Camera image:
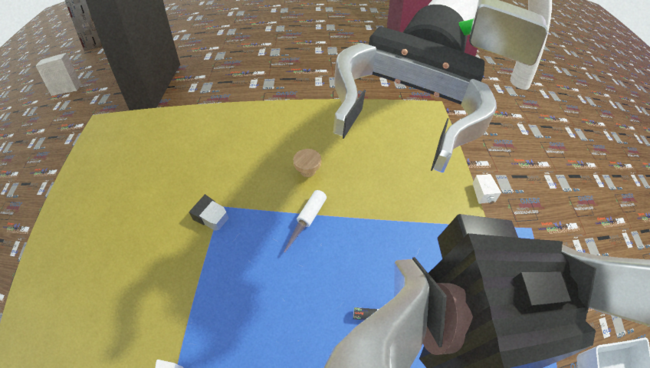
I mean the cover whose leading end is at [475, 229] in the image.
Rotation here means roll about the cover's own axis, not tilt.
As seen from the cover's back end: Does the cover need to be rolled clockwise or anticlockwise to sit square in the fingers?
anticlockwise
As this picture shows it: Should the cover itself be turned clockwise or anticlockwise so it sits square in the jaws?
anticlockwise
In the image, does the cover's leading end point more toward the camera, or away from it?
away
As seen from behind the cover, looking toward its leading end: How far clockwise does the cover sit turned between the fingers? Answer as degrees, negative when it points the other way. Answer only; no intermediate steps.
17
